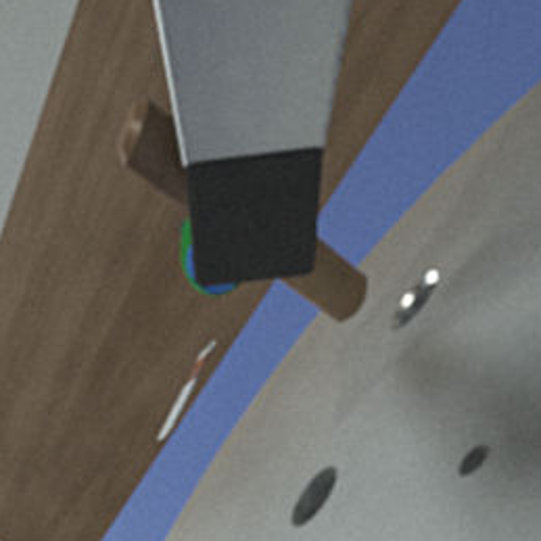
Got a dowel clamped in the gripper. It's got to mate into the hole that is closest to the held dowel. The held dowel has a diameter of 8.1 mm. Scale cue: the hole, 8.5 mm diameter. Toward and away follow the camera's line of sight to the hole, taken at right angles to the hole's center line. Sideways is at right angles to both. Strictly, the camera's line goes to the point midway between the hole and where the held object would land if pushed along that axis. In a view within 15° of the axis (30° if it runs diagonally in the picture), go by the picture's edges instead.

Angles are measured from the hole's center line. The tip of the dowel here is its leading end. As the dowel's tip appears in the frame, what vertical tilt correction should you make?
Tip tilted down
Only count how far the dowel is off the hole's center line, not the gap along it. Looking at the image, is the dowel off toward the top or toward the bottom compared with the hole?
It's off toward the bottom of the image.
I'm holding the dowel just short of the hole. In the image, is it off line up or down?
down
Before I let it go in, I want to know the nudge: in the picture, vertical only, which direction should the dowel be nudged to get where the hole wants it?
Up
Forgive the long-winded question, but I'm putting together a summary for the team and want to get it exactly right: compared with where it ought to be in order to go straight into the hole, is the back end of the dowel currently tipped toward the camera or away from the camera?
Toward
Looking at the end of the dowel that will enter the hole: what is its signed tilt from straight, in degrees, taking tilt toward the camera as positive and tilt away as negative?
-12°
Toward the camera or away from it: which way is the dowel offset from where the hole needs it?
Away
